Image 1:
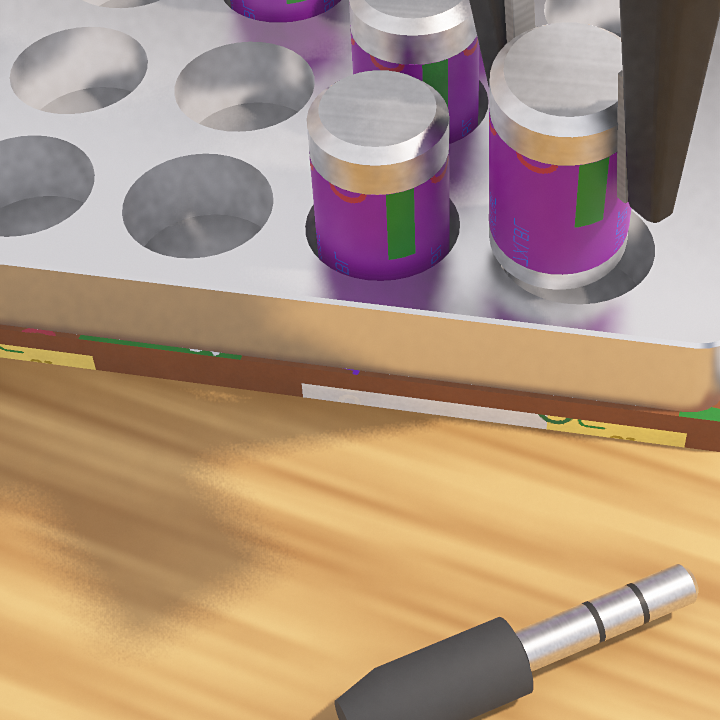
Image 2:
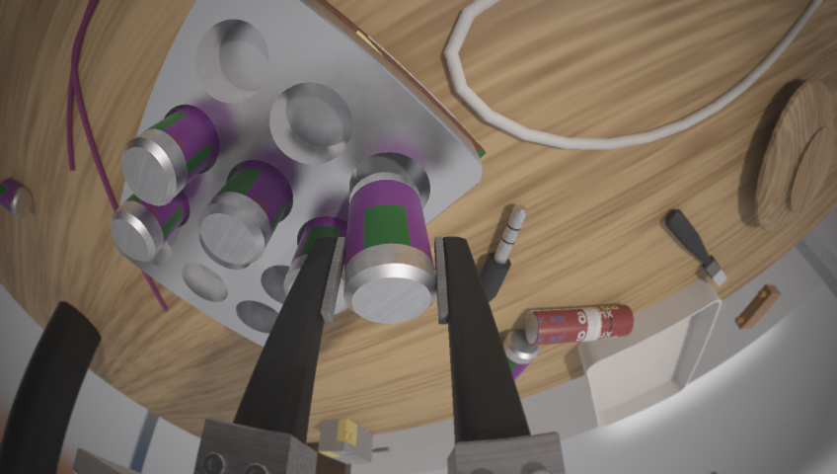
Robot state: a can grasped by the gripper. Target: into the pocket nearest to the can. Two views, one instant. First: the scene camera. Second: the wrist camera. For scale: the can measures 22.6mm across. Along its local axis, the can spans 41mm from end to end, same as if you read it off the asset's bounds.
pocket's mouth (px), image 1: [575, 246]
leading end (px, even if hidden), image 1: [557, 241]
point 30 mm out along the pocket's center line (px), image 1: [587, 105]
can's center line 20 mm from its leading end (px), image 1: [562, 162]
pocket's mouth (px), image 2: [389, 189]
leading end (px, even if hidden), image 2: [384, 198]
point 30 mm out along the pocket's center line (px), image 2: [383, 250]
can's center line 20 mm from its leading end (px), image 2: [387, 241]
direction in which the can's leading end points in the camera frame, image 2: [-0.11, -0.68, 0.72]
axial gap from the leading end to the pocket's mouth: 1.3 mm
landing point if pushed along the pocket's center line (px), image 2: [385, 196]
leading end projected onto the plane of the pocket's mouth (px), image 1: [556, 247]

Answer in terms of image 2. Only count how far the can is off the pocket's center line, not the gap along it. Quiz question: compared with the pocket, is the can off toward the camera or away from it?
Away from it

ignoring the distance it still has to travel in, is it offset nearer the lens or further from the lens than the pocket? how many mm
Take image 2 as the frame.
further from the lens, 2.8 mm

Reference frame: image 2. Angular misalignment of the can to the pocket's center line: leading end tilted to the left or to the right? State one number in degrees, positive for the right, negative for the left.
-6.3

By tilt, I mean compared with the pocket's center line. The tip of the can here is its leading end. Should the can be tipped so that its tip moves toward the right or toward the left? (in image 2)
Its tip should move toward the right.

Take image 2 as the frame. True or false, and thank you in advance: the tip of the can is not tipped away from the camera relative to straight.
True

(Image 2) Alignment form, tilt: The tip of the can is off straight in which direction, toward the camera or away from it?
The tip is off straight by 4.5° toward the camera.

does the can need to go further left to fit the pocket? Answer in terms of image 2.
no

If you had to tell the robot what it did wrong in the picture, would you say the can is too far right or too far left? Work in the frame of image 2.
I'd say it's too far left.
